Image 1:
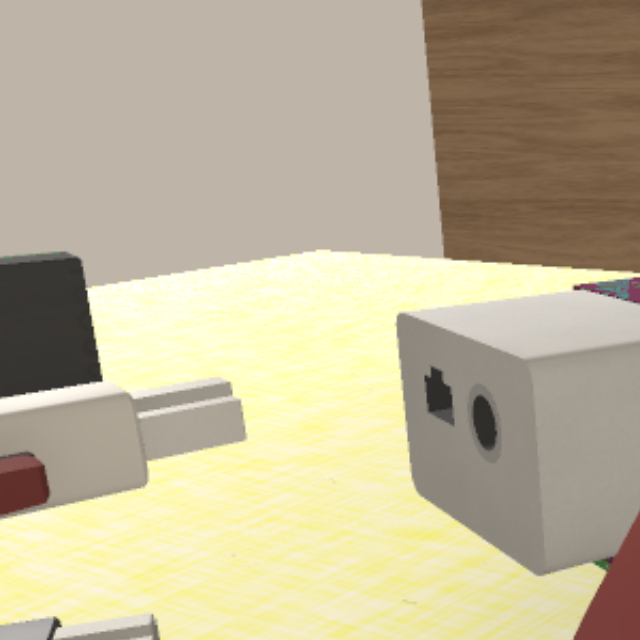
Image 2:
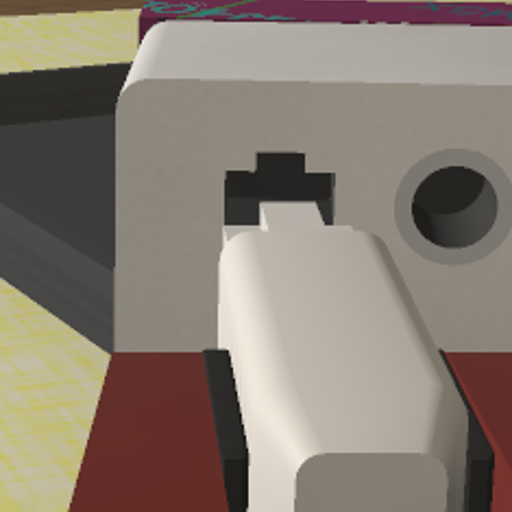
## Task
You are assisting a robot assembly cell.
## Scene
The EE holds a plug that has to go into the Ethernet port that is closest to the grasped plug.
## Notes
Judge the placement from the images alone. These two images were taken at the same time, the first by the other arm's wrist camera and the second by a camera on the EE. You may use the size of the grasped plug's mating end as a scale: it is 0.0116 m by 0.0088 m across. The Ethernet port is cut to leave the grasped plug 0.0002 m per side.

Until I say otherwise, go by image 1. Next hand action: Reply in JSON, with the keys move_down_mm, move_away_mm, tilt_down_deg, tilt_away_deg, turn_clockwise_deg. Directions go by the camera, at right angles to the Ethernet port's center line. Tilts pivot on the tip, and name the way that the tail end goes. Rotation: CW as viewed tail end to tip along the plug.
{"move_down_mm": 3.6, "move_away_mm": 1.6, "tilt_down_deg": -2, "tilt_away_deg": 5, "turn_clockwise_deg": 0}
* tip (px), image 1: x=231, y=412
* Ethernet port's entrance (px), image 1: x=439, y=400
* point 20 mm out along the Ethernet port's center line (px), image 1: x=324, y=419
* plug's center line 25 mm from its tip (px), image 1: x=55, y=447
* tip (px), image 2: x=285, y=259
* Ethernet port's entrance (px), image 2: x=279, y=203
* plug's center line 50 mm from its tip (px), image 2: x=356, y=483
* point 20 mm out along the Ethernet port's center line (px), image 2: x=278, y=255
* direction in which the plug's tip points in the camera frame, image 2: [0.00, -0.30, 0.95]
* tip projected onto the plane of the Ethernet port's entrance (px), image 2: x=286, y=168
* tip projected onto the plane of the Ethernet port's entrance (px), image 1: x=438, y=379
